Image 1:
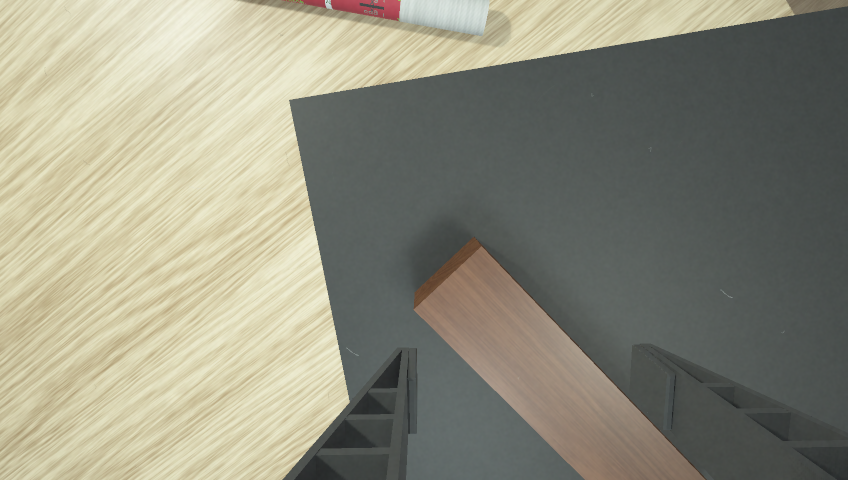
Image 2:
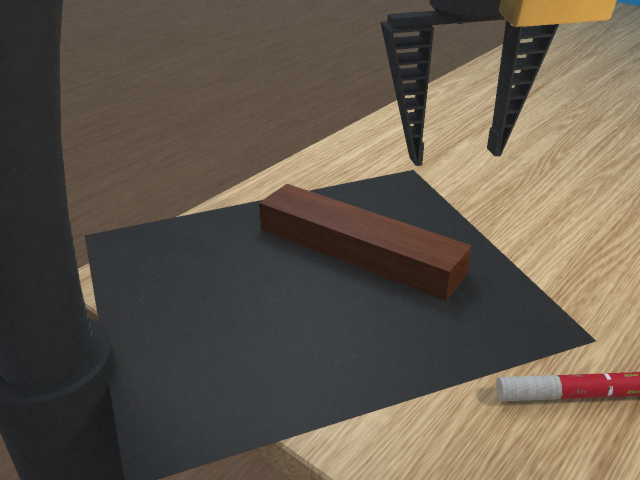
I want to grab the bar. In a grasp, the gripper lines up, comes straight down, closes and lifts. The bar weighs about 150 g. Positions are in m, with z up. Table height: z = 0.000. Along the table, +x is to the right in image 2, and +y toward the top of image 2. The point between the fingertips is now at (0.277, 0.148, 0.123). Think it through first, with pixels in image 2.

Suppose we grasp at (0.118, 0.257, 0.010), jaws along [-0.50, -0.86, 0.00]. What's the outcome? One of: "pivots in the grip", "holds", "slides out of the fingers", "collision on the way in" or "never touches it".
Open fingertips: (242, 224) and (275, 198)
Their height above the table: 0.010 m
Way in: clear.
Between the pads: nothing. They close 0.004 m to the side of it.
Answer: never touches it
